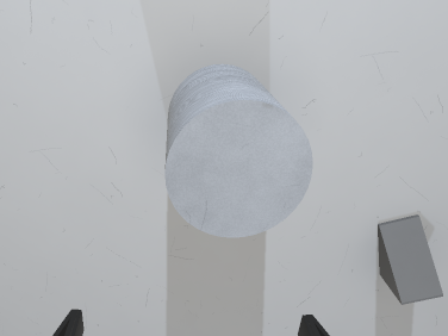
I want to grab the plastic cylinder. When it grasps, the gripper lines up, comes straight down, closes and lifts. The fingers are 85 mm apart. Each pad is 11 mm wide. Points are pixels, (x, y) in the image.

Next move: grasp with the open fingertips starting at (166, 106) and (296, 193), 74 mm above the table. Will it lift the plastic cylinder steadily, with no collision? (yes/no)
yes
